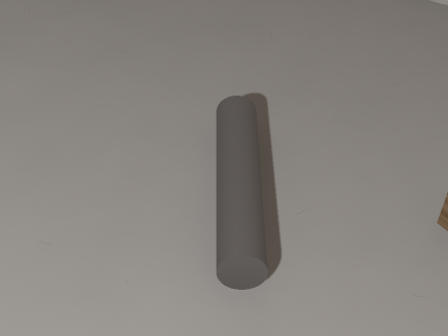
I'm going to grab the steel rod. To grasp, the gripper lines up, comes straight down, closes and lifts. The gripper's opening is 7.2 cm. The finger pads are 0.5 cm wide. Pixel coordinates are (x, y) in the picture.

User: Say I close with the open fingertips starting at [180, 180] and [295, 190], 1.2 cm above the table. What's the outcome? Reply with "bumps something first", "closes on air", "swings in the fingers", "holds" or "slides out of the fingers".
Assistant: holds
